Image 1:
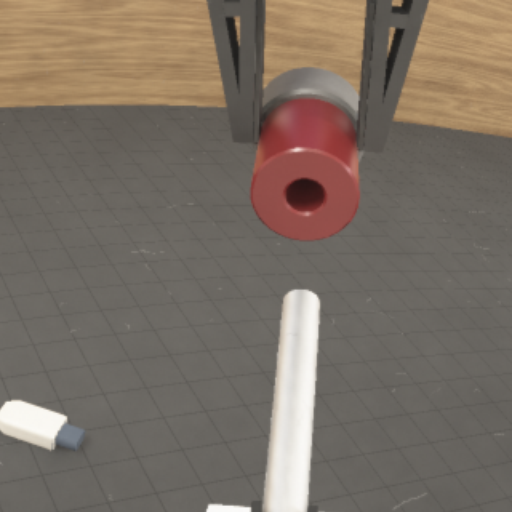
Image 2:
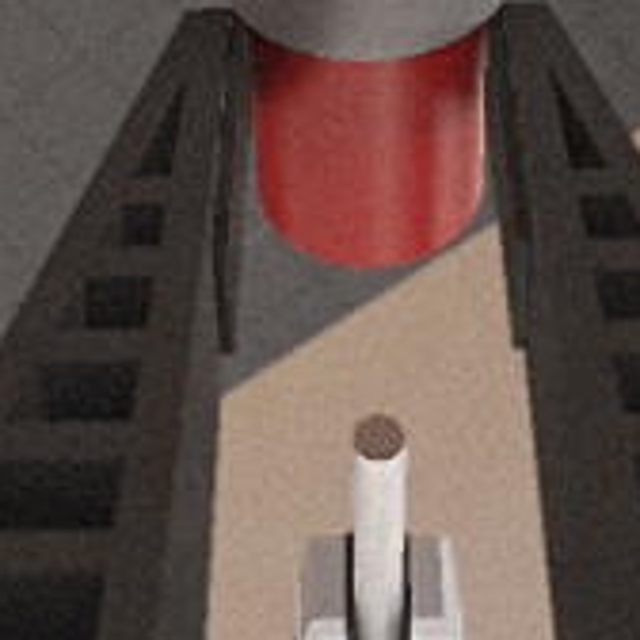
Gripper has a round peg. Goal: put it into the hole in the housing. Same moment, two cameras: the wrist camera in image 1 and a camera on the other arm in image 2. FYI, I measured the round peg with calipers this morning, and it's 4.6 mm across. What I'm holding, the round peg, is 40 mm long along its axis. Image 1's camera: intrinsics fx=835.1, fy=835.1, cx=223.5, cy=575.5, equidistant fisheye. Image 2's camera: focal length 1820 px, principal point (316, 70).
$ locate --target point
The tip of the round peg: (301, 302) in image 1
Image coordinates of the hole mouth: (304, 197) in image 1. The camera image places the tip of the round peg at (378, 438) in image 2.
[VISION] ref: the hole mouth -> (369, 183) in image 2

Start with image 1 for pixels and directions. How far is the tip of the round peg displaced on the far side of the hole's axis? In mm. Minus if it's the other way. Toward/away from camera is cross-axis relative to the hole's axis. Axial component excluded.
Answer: -1

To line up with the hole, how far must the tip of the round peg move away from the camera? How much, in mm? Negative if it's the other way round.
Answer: 1

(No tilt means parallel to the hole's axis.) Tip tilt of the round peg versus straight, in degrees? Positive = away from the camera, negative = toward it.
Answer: -6.4°

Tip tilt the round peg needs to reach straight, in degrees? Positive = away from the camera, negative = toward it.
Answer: +6.4°

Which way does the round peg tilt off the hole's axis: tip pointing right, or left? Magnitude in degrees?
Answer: Right, 0.4°
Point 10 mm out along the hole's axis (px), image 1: (302, 229)
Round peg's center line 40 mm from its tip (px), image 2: (378, 634)
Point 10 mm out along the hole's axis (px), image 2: (370, 272)
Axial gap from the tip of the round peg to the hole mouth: 30 mm
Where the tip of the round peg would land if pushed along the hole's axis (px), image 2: (375, 196)
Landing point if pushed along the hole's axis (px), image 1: (308, 190)
